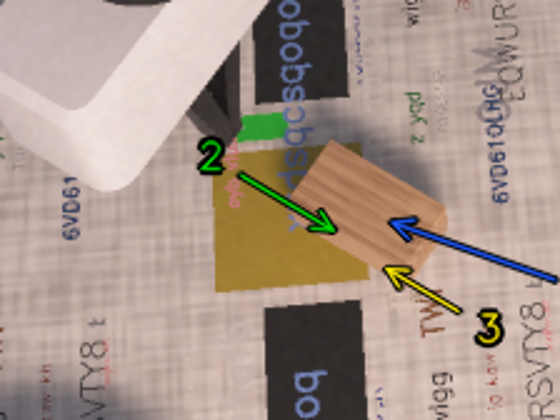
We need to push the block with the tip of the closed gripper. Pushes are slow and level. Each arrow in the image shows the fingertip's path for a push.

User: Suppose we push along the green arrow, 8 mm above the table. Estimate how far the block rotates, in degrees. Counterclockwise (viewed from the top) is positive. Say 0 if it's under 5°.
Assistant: 11

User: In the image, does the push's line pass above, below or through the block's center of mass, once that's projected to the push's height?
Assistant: Below it

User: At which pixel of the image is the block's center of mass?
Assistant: [369, 213]

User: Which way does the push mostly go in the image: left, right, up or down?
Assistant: right

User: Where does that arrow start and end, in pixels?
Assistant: From [240, 175] to [332, 229]
